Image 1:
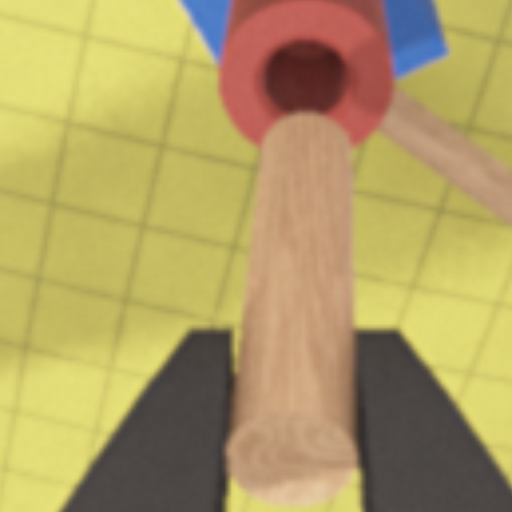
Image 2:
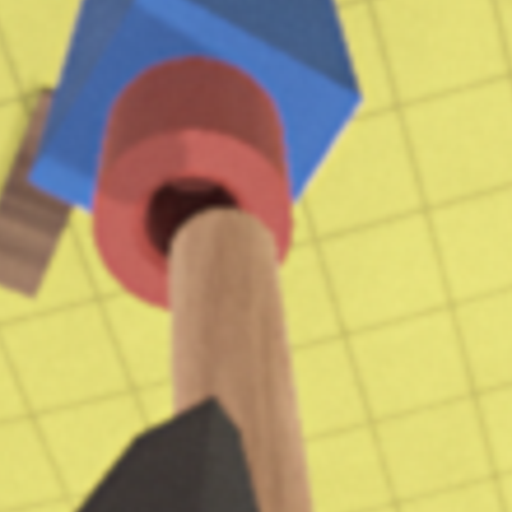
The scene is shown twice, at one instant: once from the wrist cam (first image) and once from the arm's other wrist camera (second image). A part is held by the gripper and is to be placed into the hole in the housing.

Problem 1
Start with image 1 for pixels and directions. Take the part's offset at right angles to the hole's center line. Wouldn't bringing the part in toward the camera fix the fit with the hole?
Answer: Yes
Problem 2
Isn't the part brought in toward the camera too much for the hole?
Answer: No
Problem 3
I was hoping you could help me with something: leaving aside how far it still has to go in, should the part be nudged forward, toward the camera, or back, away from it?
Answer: forward
